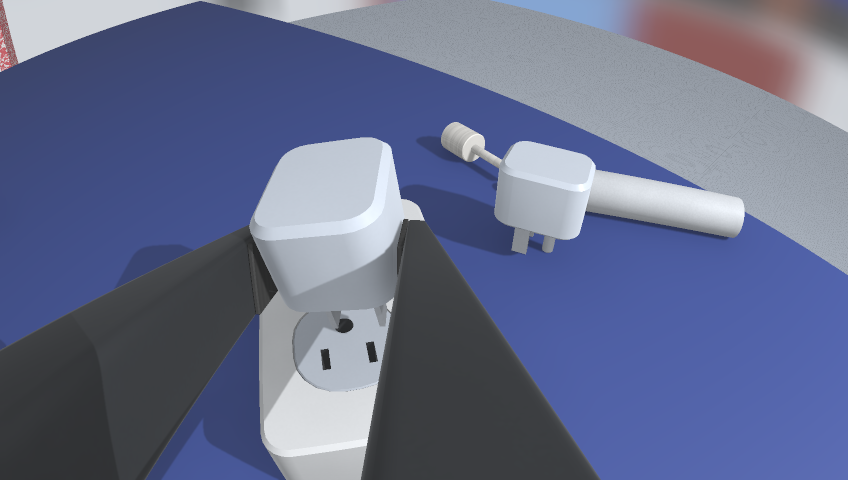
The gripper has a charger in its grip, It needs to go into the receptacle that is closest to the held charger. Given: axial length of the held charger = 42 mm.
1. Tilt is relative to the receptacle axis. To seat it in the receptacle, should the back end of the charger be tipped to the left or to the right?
right
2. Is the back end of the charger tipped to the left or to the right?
left
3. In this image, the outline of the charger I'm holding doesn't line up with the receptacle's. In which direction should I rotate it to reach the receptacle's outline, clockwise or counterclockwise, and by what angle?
Counterclockwise, 15°.
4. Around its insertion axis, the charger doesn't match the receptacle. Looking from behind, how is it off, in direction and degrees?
Clockwise by 15°
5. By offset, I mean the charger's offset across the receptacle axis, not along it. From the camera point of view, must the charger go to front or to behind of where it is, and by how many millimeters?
To front, 4.7 mm
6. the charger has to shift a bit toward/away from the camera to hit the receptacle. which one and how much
toward, 4.7 mm
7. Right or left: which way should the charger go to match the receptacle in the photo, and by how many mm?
Left, 5.9 mm
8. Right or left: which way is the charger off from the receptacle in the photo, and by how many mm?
Right, 5.9 mm
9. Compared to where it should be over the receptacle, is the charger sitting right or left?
right
